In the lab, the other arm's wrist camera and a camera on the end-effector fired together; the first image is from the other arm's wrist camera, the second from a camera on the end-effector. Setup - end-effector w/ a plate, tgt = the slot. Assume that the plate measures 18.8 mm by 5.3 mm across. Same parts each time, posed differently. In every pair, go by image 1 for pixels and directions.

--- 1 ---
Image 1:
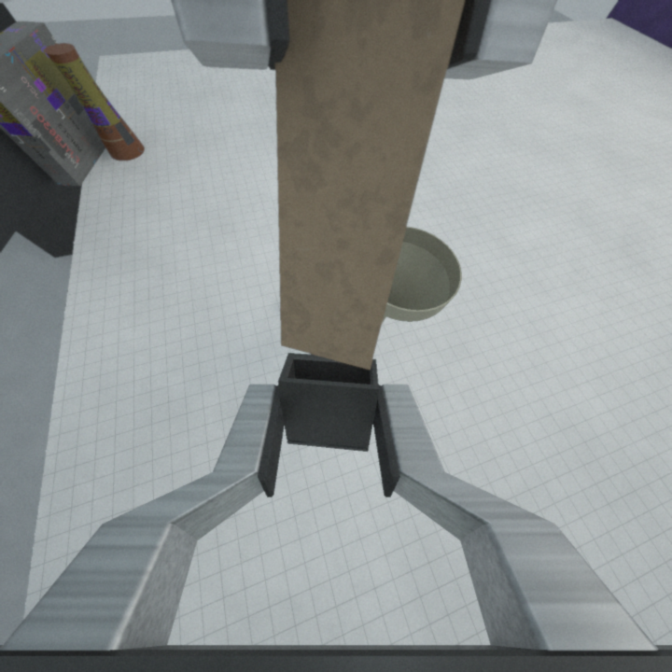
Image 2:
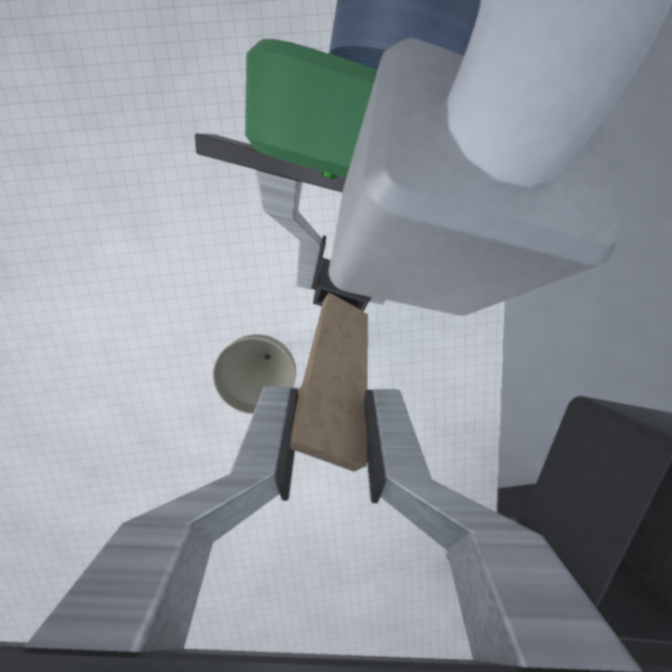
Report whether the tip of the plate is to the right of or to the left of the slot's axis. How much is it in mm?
left, 0.6 mm
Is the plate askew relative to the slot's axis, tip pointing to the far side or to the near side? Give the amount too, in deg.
0°
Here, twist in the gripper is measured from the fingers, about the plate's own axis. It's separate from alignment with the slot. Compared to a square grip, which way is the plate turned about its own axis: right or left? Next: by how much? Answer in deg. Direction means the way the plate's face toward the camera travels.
left, 29°
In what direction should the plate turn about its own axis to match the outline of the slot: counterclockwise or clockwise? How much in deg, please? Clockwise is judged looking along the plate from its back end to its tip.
counterclockwise, 11°
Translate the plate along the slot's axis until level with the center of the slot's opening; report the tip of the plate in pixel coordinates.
(327, 388)
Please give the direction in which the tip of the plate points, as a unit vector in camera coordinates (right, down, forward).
[-0.09, 0.83, 0.55]
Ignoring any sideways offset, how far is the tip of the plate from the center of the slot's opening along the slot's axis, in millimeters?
11.5 mm

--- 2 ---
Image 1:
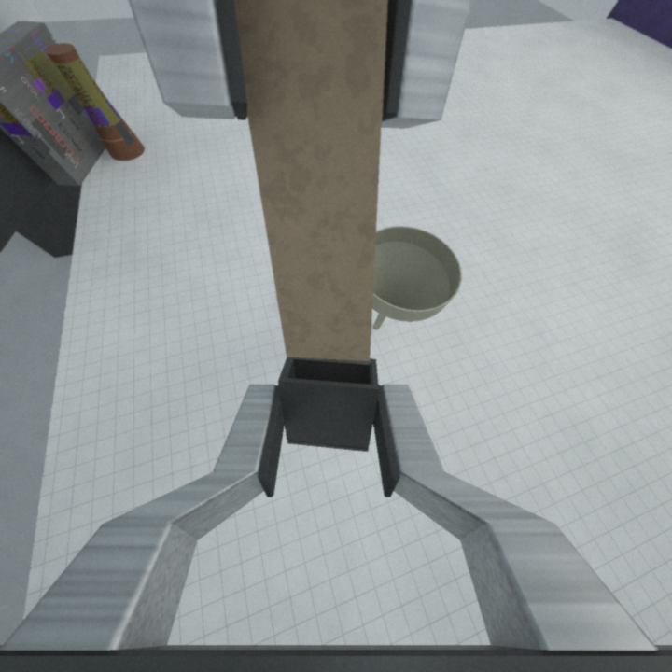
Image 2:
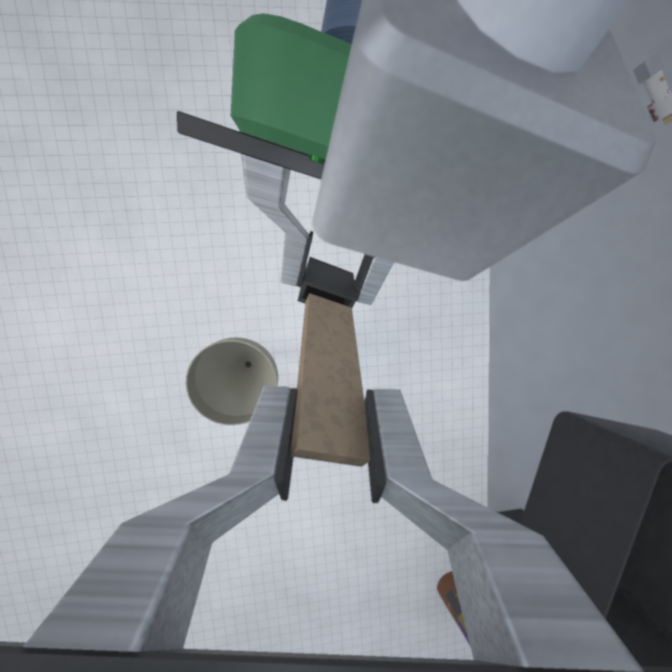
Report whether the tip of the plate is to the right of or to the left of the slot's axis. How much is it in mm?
left, 0.3 mm
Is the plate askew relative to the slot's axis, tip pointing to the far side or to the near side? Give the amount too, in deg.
near side, 4°
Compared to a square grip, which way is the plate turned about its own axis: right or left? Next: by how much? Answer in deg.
left, 23°
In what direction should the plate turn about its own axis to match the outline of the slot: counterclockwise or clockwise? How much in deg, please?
counterclockwise, 2°
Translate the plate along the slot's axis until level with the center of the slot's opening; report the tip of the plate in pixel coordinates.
(328, 376)
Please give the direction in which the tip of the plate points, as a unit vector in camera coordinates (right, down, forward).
[0.04, 0.87, 0.49]
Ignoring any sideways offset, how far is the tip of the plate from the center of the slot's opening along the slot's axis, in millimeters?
7.5 mm

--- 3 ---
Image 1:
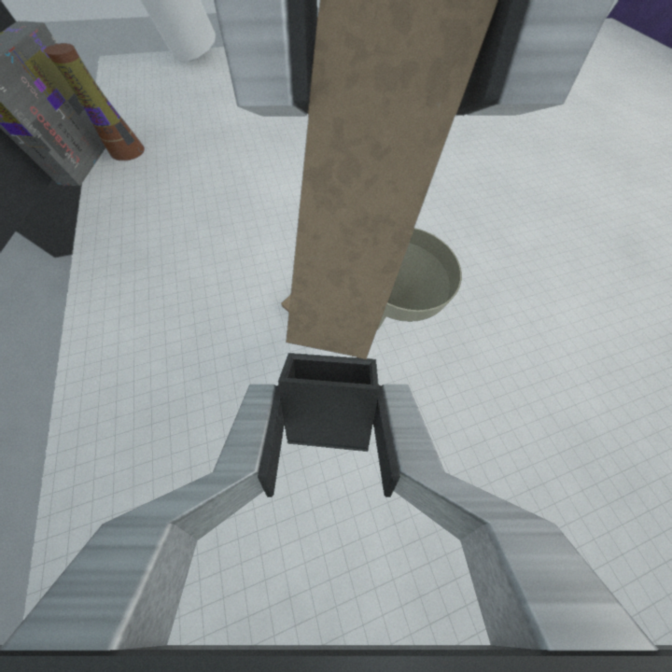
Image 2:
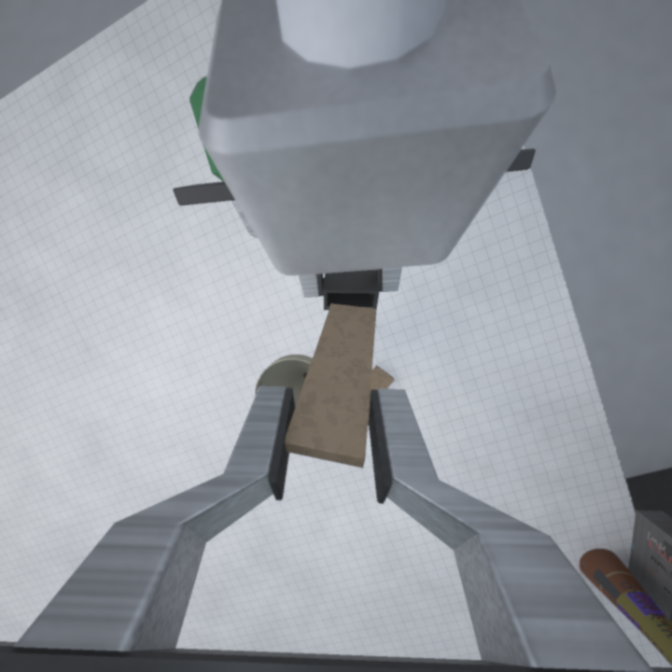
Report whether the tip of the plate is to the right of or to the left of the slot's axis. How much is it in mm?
left, 0.7 mm
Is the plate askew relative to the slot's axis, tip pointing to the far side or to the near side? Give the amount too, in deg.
far side, 2°
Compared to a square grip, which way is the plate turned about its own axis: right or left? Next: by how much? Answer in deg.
0°
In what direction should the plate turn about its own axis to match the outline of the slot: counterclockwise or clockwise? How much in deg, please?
0°
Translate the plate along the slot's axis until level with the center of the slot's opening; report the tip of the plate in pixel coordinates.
(327, 370)
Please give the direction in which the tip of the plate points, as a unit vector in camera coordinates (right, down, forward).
[-0.18, 0.80, 0.57]
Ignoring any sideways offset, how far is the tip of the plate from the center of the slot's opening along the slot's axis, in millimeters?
8.5 mm

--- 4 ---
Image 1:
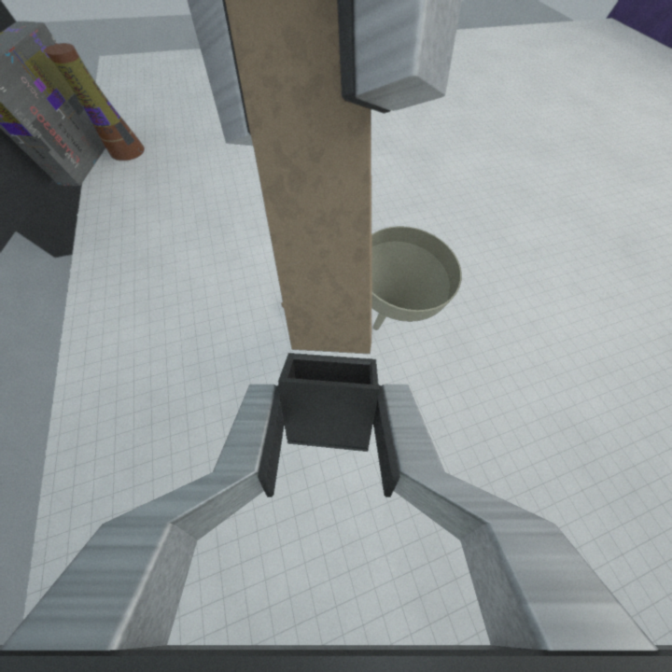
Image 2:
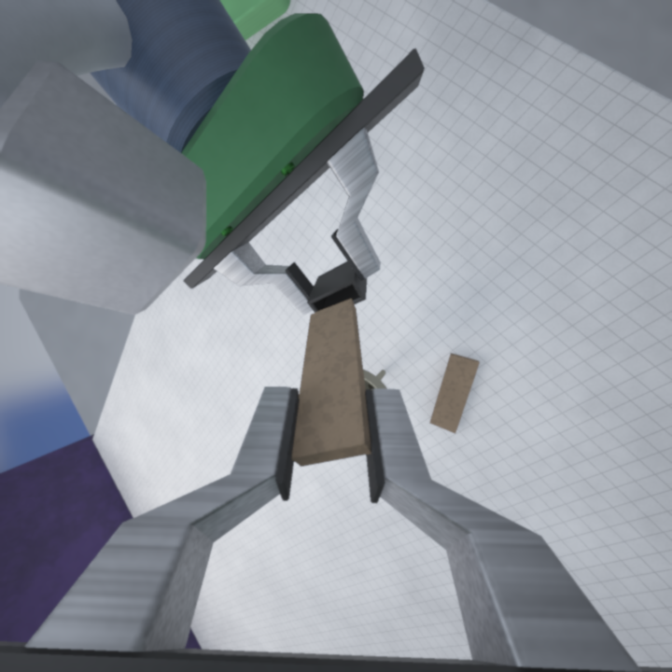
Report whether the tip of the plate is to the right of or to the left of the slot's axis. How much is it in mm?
right, 0.4 mm
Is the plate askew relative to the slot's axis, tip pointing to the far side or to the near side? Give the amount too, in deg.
near side, 5°
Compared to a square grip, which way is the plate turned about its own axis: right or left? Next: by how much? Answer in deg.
right, 26°
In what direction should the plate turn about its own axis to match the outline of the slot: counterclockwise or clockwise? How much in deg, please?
counterclockwise, 7°
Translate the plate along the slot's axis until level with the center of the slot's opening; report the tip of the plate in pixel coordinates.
(331, 368)
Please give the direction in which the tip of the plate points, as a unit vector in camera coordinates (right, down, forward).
[0.08, 0.88, 0.47]
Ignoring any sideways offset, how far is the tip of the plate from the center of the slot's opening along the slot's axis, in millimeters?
7.4 mm

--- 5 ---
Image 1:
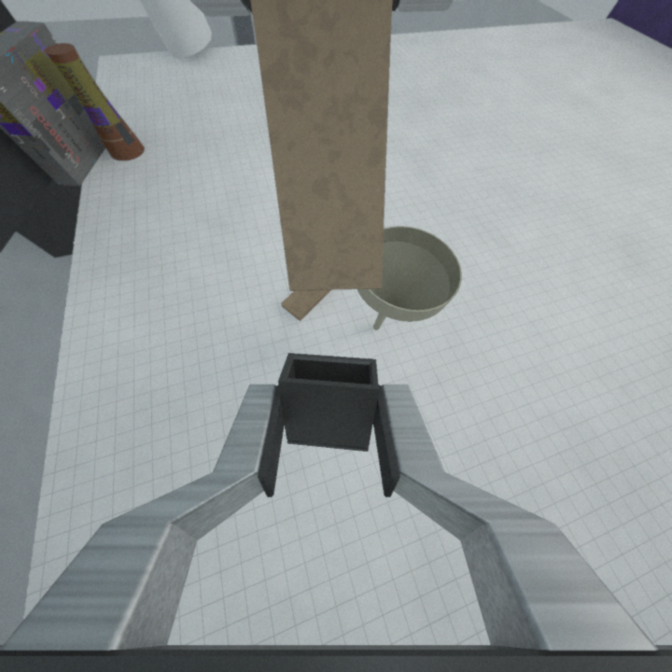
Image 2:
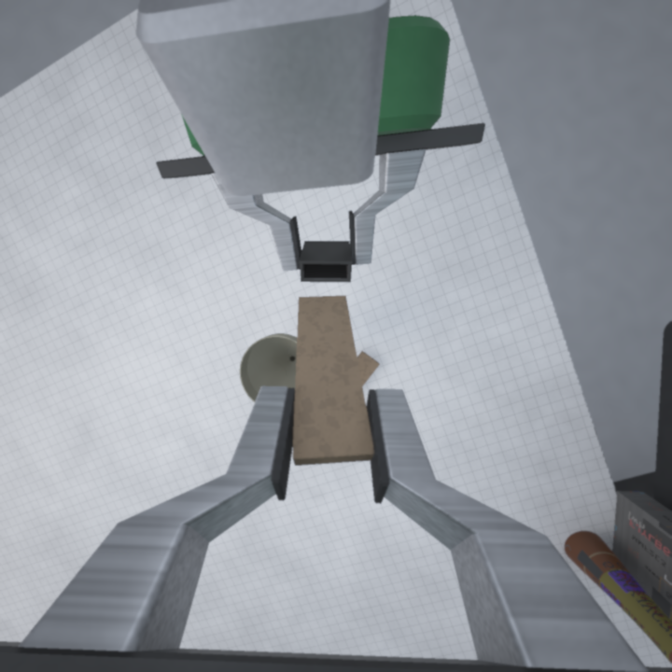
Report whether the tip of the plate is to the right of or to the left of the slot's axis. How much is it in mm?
right, 0.9 mm
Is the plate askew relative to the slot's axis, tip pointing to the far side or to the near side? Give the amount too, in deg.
near side, 7°
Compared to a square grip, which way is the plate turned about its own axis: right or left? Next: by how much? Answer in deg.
0°
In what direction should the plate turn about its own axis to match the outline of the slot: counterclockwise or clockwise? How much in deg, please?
0°
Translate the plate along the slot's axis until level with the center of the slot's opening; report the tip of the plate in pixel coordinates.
(333, 364)
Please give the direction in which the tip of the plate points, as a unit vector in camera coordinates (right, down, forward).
[0.06, 0.90, 0.43]
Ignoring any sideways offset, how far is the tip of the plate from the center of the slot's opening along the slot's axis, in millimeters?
22.4 mm

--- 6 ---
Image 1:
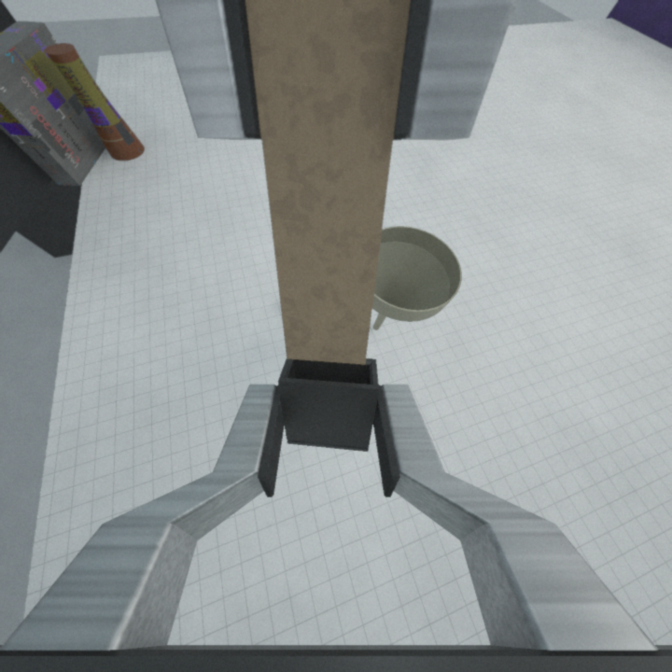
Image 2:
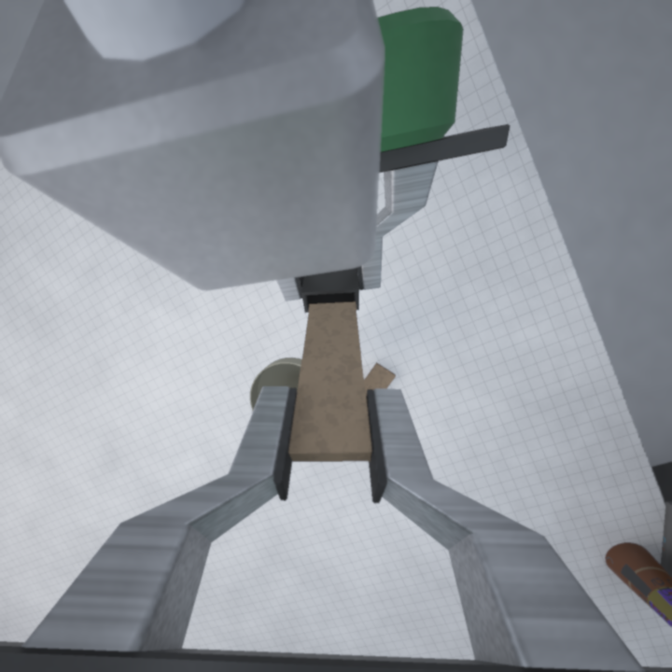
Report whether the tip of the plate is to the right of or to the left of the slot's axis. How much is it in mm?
left, 0.8 mm
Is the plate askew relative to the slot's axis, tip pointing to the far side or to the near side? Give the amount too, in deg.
0°
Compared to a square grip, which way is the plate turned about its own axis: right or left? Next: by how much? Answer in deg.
right, 5°
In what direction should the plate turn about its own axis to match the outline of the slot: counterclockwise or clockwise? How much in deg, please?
0°
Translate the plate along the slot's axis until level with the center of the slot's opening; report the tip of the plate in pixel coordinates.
(326, 369)
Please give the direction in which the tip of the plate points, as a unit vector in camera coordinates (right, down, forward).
[-0.01, 0.83, 0.55]
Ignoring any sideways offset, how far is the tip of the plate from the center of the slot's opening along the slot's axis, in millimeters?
4.8 mm
